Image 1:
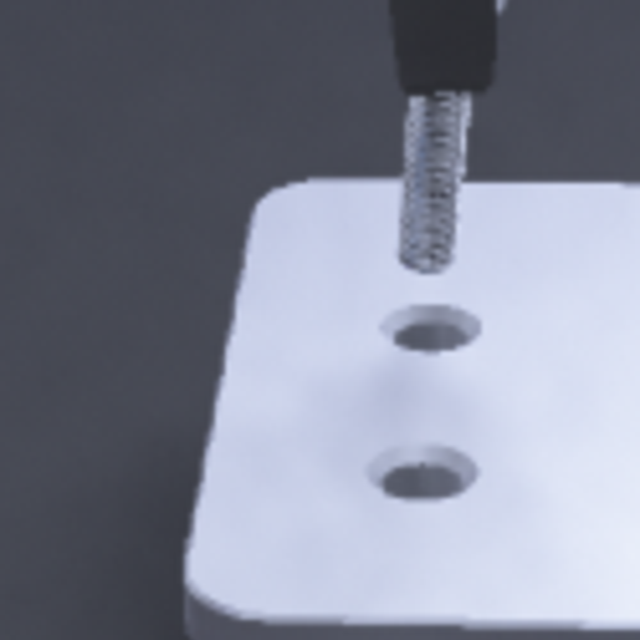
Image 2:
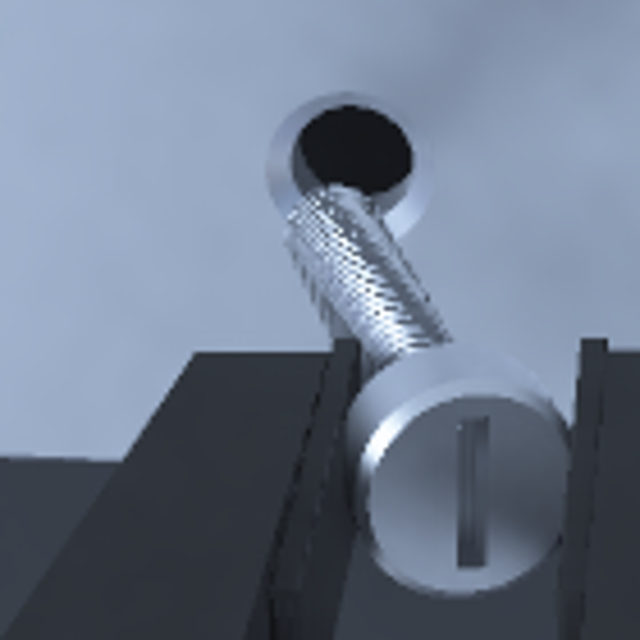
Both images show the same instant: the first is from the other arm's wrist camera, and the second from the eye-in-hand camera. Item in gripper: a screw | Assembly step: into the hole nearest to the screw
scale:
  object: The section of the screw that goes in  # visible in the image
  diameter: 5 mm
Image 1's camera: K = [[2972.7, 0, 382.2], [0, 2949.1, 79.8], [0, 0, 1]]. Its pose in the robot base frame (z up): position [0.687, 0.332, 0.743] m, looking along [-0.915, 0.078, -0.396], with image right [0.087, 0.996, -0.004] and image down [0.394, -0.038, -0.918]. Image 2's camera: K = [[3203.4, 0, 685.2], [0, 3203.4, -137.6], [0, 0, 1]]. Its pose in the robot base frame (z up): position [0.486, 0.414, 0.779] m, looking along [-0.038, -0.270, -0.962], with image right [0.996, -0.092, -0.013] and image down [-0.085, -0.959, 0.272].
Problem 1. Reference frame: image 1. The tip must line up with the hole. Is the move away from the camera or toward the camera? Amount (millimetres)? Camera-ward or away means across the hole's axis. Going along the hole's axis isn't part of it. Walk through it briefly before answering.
Image 1: tip at (425, 257), hole at (431, 327)
Image 2: tip at (332, 230), hole at (350, 172)
Let g be the gap along the axis, d the offset away from image 1's camera, and s the offset to the right in image 1
s ≈ -0.5 mm
In image 1 it looks 6.0 mm out along the axis: 0.88 g + 0.47 d = 6.0
In image 2 it looks 0.0 mm across the axis (right is positive): -0.96 d - 0.3 s = 0.0
Solving: g = 6.7 mm, d = 0.2 mm
Answer: Toward, 0.2 mm

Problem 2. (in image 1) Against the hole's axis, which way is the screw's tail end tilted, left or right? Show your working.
Tip at (425, 257)
10 mm back along its center line: (433, 170)
If it were straight, that would be at (425, 152)
The difference has a component of 7.4 px right
At about 11.93 px/mm, that's 7.4 / 11.93 = 0.6 mm
Its tail end leans asin(0.6 / 10) = 3° that way, so its tip points left
Answer: Right

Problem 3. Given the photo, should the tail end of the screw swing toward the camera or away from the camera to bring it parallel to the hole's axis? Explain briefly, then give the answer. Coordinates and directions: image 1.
If it were straight, the screw would be seen about 63° from end-on
It's seen about 47° from end-on
Its tail end leans 63 - 47 = 16° toward the camera, so its tip points away from the camera
Answer: Away
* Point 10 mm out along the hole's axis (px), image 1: (431, 224)
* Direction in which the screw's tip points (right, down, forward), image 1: [-0.05, 0.77, 0.64]
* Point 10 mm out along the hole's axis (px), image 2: (327, 245)
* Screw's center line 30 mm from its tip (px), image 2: (451, 455)
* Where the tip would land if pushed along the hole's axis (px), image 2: (348, 180)
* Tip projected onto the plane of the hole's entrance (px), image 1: (425, 327)
